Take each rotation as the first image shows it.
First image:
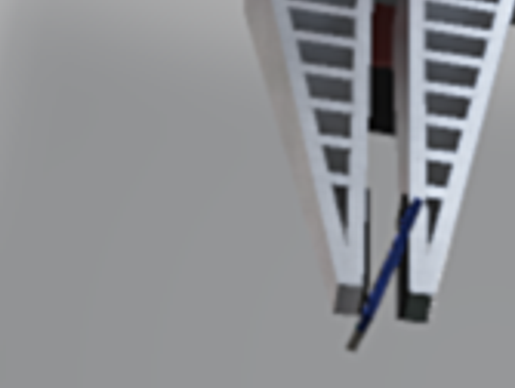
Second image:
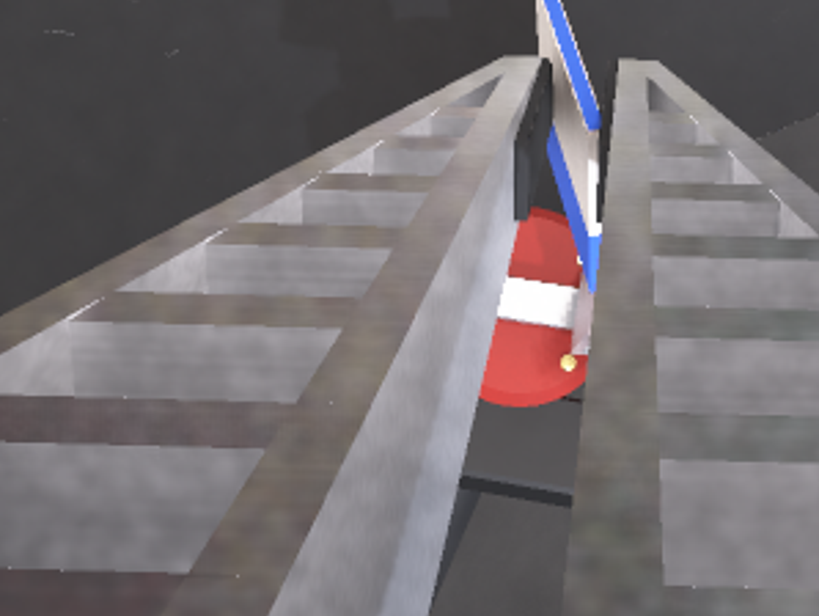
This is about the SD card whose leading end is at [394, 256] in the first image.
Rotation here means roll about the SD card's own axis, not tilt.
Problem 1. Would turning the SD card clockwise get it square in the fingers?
No
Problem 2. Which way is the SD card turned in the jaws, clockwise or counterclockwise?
Clockwise
